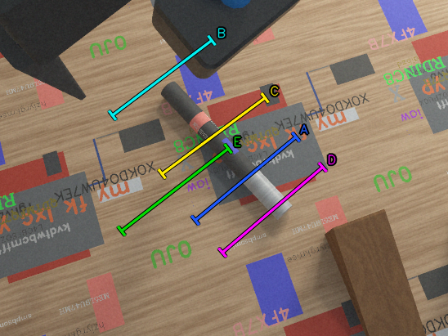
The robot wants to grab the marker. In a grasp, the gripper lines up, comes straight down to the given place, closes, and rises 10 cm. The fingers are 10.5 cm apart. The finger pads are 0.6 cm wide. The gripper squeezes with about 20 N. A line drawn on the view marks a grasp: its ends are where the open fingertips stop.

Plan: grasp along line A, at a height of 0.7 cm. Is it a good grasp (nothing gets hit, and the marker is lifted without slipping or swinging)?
Yes.
